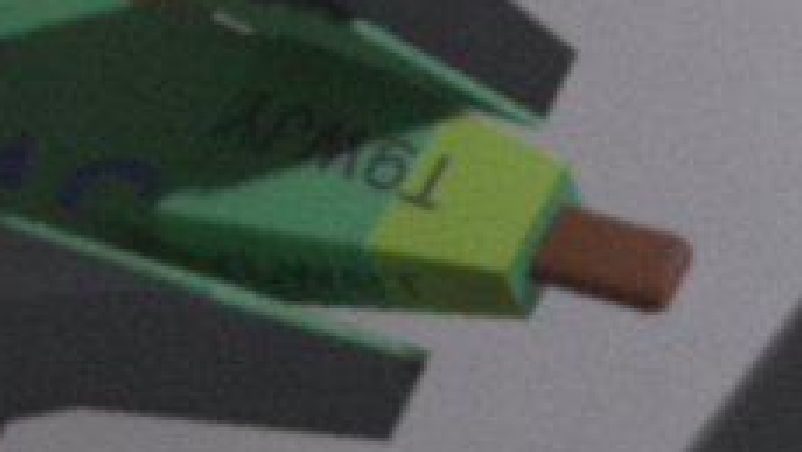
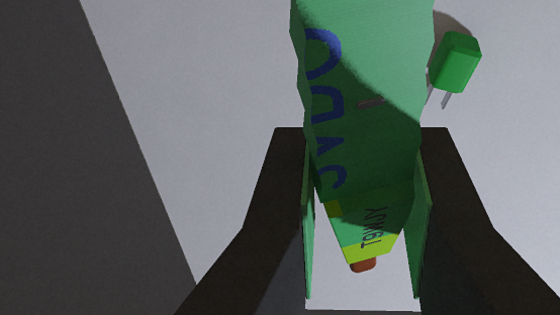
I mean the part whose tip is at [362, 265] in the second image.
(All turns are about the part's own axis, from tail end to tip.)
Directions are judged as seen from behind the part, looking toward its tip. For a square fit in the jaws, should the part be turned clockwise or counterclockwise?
Clockwise
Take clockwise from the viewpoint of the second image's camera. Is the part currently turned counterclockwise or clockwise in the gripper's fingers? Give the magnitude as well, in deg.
Counterclockwise, 17°
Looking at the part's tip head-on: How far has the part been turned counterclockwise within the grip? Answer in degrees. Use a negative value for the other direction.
-17
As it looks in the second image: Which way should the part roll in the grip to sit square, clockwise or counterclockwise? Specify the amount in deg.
Clockwise, 17°
